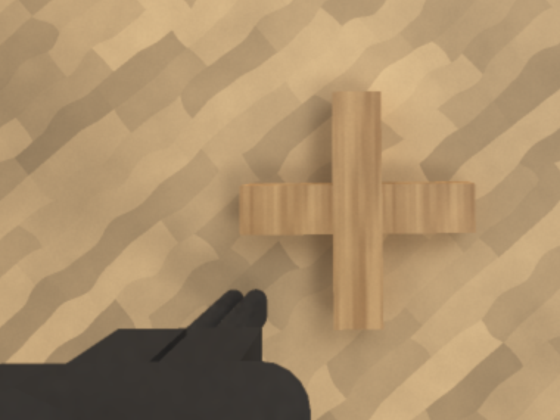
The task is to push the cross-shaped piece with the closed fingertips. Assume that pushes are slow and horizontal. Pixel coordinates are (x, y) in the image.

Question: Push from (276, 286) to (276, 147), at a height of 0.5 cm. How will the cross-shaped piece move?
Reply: It slides, and turns clockwise by about 40° (seen from above).

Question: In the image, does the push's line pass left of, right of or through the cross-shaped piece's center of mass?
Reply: Left of it

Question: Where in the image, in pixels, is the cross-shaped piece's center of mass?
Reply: (358, 207)

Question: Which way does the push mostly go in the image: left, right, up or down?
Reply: up
